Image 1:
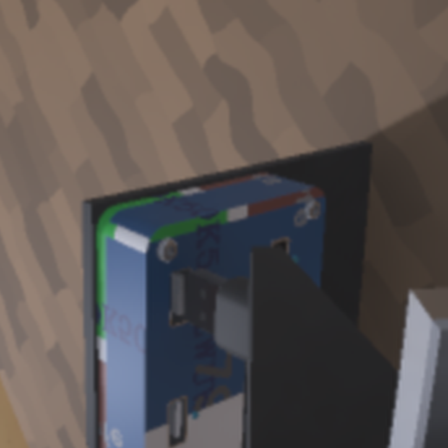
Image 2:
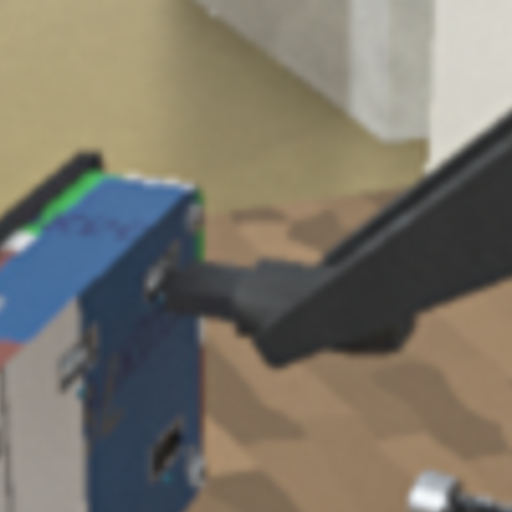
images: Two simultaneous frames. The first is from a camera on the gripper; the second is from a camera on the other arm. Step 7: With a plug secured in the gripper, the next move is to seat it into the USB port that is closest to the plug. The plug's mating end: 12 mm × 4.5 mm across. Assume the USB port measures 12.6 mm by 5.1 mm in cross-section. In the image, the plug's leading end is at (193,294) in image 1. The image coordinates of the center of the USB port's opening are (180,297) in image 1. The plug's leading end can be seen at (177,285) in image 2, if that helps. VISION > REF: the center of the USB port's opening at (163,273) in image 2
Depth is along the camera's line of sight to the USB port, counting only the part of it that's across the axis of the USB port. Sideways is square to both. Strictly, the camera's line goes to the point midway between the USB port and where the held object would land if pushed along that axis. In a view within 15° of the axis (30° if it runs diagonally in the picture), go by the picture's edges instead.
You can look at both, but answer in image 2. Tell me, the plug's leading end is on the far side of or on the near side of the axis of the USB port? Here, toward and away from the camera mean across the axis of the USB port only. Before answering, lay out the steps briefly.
Image 2: leading end at (177,285), USB port at (163,273)
Image 1: leading end at (193,294), USB port at (180,297)
Let g be the gap along the axis, d the offset away from image 2's camera, and s the offset downward in image 2
s ≈ 1.6 mm
In image 2 it looks 2.5 mm out along the axis: 0.94 g + 0.35 d = 2.5
In image 1 it looks -1.8 mm across the axis (down is positive): -0.99 d - 0.14 s = -1.8
Solving: g = 2.1 mm, d = 1.6 mm
Answer: far side
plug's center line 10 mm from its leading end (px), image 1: (224,308)
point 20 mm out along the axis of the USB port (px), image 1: (242,326)
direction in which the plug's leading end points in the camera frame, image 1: [-0.61, -0.15, 0.78]
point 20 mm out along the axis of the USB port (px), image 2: (284,291)
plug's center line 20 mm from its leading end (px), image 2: (298,303)
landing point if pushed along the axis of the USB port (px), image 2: (165,283)
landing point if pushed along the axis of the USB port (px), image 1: (187,292)
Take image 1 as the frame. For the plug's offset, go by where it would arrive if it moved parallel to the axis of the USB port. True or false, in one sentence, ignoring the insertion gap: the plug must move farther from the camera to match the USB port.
False, it must not move farther from the camera.
